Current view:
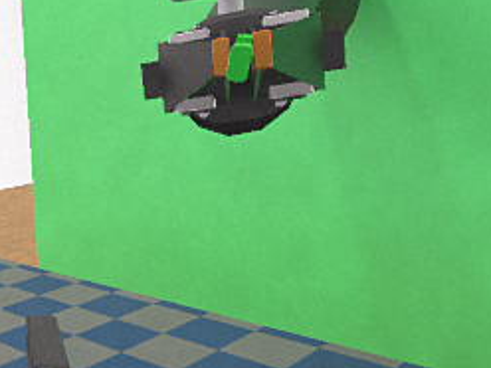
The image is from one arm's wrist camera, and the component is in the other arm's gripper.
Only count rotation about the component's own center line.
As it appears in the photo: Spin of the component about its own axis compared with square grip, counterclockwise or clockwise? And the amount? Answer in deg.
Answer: Clockwise, 16°
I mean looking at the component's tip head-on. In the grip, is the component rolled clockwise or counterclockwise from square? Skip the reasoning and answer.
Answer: Clockwise
